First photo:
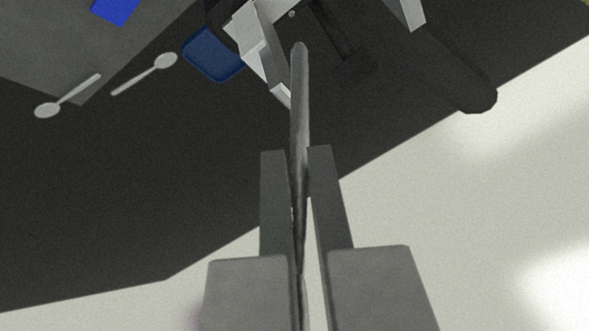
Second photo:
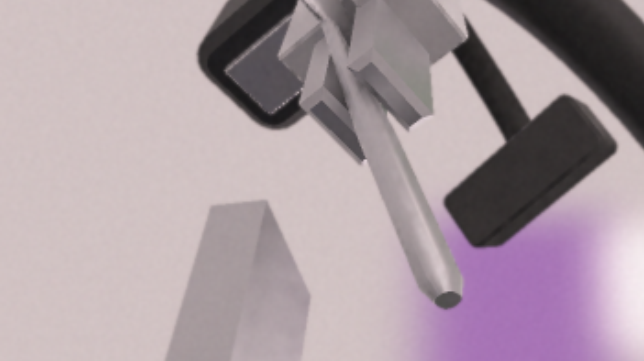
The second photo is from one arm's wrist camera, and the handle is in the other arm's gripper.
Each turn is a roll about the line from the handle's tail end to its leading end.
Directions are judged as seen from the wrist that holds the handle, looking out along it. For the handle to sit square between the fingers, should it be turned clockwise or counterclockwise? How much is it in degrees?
0°
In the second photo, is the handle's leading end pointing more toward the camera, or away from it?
Toward
